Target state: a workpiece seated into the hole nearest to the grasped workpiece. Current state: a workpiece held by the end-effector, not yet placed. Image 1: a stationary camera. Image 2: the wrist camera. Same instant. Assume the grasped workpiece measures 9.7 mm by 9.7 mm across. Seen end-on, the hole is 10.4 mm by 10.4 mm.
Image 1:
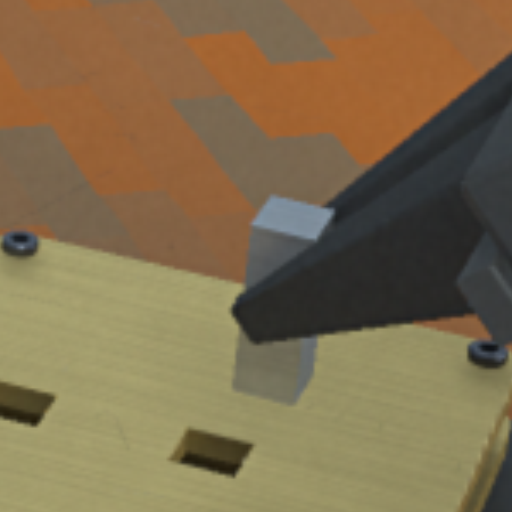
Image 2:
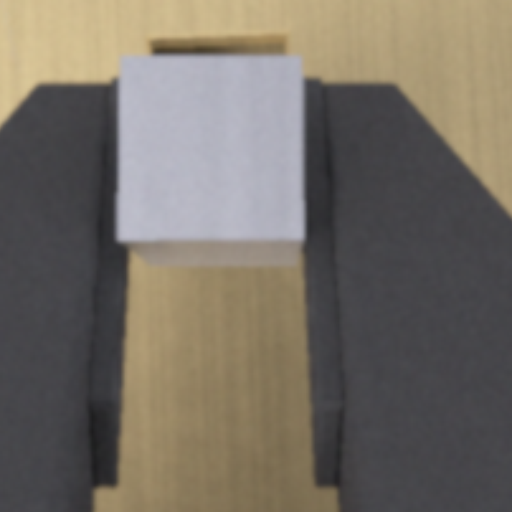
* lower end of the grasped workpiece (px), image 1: [272, 383]
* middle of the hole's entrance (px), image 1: [211, 451]
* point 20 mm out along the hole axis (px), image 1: [225, 339]
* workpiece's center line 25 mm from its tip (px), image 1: [290, 240]
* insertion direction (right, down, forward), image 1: [-0.03, 0.87, 0.49]
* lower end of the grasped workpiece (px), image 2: [223, 193]
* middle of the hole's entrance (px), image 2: [220, 103]
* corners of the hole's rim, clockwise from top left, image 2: [149, 38], [286, 33], [292, 170], [153, 175]
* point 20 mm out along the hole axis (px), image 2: [218, 64]
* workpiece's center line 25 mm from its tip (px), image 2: [212, 154]
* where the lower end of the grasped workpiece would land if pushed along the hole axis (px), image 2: [224, 209]
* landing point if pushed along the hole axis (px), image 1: [261, 463]
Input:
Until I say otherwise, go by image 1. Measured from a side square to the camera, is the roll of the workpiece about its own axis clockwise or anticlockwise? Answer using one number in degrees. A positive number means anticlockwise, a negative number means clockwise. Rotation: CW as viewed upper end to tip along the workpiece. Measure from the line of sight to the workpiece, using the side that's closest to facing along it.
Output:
-14
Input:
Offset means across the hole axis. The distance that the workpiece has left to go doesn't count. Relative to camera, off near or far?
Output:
Near
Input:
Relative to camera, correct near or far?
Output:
Far
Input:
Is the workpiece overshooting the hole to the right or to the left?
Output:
right
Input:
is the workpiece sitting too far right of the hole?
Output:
yes
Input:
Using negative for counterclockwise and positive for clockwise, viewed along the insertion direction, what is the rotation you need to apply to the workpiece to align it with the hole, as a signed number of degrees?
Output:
-2°
